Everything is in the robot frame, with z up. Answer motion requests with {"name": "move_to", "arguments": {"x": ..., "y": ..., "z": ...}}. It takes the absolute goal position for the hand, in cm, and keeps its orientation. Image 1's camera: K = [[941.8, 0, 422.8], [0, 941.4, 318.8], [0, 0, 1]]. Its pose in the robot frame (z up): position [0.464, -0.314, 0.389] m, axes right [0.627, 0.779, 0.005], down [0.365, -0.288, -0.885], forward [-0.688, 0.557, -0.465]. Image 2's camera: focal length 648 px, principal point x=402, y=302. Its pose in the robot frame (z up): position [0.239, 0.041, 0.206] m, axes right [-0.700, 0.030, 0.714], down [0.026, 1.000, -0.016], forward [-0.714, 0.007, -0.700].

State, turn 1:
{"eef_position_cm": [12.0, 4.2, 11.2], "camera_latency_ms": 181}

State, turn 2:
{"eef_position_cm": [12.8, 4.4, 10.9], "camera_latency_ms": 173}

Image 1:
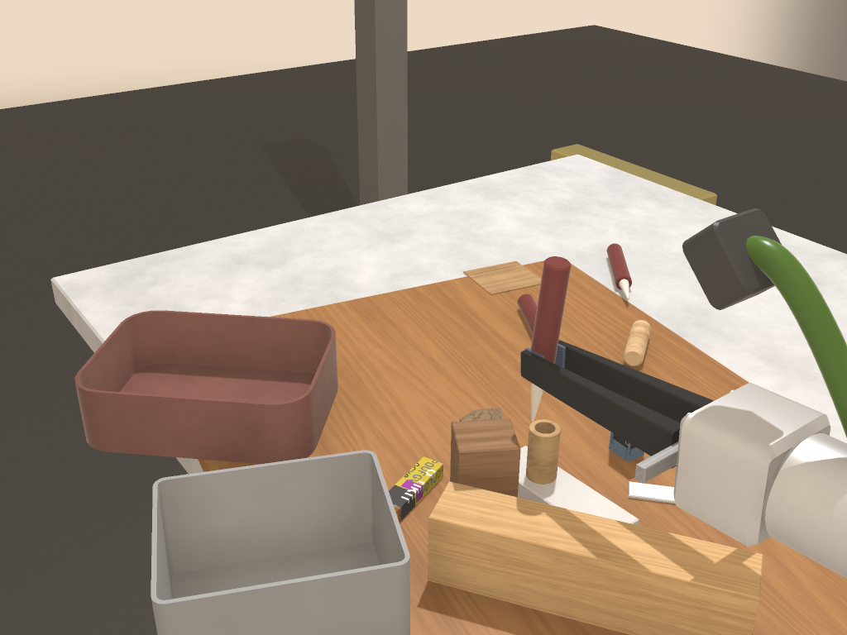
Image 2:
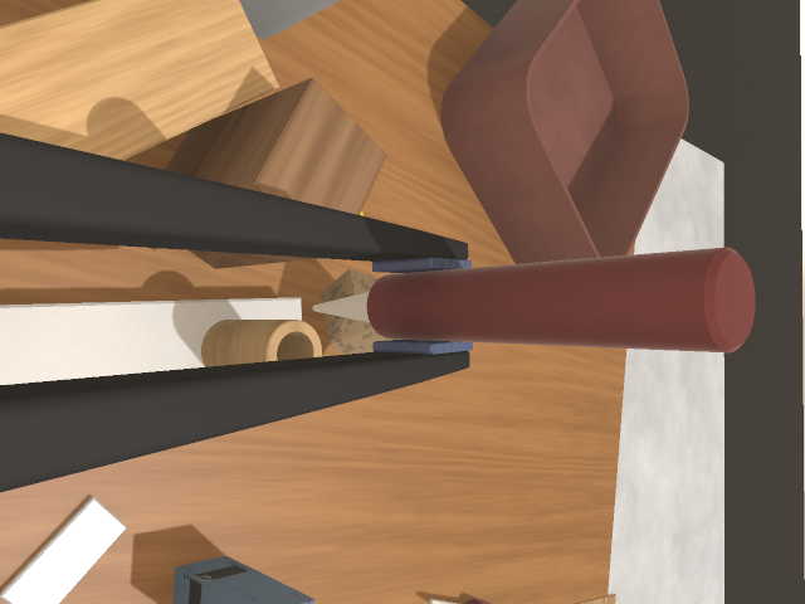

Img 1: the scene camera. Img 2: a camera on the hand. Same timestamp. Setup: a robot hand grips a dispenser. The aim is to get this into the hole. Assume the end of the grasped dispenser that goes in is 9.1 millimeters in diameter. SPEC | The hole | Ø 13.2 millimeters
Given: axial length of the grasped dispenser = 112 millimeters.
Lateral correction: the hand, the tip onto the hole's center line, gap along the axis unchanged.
{"name": "move_to", "arguments": {"x": 12.7, "y": 5.7, "z": 10.9}}

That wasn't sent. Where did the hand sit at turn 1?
[12.0, 4.2, 11.2]
